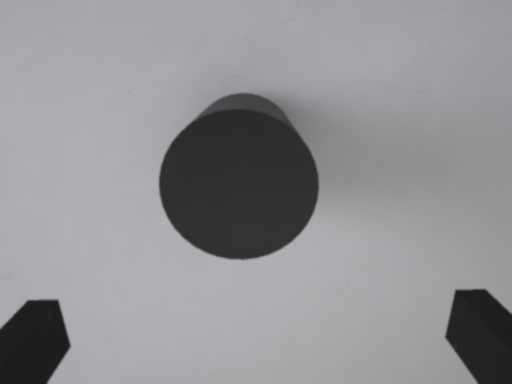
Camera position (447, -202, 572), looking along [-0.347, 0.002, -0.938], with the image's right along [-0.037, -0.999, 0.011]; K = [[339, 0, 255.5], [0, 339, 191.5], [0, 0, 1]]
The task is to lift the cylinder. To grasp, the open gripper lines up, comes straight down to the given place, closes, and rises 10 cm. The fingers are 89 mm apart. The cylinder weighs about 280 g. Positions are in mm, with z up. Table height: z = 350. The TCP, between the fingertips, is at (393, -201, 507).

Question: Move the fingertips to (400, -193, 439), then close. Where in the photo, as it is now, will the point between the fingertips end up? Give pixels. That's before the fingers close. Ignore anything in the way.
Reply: (236, 188)

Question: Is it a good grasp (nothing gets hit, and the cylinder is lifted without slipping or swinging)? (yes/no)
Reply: no

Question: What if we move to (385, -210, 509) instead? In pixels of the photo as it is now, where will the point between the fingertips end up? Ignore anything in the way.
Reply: (299, 345)
